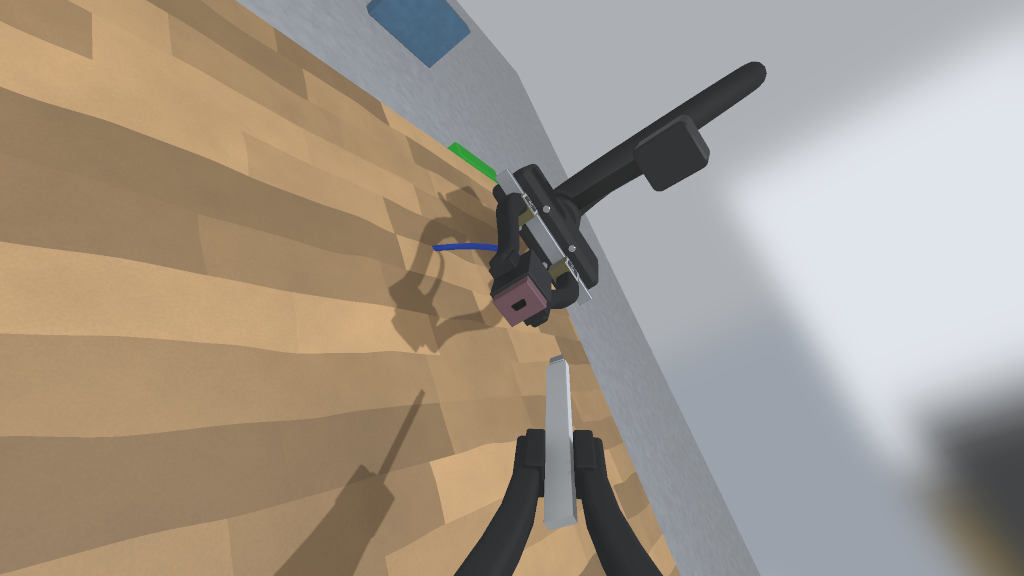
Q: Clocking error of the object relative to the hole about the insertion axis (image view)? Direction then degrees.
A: CW 10 deg

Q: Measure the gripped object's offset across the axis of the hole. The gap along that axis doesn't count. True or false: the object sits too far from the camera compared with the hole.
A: True

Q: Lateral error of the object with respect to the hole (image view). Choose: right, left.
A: Right

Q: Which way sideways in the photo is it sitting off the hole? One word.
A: right
